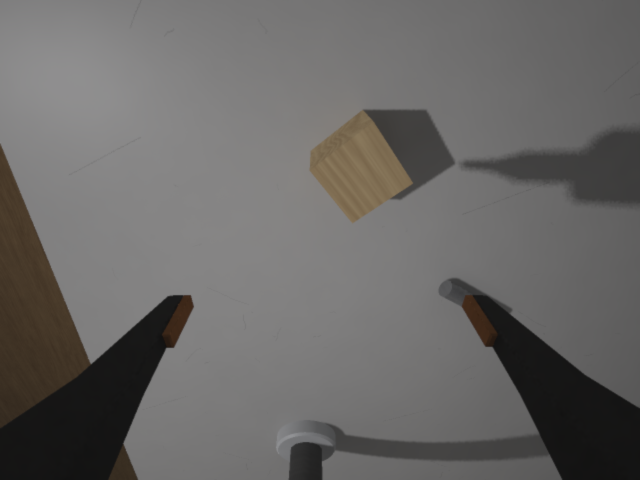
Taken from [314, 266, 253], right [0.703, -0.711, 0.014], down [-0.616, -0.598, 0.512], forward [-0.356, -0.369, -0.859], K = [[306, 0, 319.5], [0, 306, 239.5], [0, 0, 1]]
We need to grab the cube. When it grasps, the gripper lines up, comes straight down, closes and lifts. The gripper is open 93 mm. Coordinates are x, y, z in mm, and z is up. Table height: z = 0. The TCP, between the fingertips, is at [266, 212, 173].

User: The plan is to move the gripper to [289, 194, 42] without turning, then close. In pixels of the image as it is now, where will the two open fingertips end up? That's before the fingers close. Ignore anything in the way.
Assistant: [296, 169] and [427, 170]

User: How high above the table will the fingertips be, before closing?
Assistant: 42 mm

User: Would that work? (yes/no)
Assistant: yes
